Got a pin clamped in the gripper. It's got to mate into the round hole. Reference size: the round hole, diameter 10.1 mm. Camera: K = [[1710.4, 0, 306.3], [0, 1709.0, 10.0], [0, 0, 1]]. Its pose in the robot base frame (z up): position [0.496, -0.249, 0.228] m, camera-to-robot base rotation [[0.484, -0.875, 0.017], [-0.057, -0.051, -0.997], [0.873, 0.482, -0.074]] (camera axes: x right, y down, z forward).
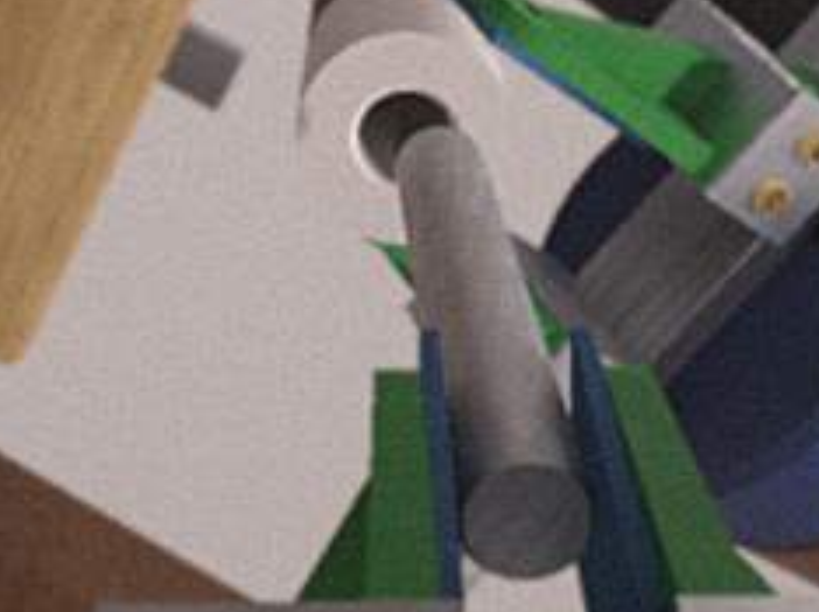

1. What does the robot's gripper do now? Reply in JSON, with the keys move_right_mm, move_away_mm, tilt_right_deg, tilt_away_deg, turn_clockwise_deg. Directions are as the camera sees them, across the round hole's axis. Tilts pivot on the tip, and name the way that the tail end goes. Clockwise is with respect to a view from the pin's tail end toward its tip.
{"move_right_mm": -3.0, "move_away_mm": -0.4, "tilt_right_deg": -2, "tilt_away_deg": -3, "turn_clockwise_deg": 0}

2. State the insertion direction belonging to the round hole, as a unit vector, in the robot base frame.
[0.21, -0.97, -0.15]

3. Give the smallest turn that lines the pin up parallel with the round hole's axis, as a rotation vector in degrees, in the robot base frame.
[-3, 0, -1]

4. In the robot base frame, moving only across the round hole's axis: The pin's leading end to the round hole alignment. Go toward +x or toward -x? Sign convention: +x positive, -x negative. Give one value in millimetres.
-1

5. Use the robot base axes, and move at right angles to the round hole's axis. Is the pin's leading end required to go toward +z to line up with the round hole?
no

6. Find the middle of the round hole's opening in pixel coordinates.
(405, 139)

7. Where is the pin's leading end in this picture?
(439, 168)

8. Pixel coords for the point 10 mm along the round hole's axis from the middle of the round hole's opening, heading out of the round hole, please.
(408, 168)

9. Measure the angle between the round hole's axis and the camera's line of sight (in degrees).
16.3

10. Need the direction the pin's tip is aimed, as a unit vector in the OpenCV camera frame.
[-0.01, -0.25, 0.97]

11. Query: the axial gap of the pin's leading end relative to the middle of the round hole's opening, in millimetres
10

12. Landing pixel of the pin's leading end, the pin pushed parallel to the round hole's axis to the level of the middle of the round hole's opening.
(435, 139)

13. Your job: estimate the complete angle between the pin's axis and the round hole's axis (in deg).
3.2
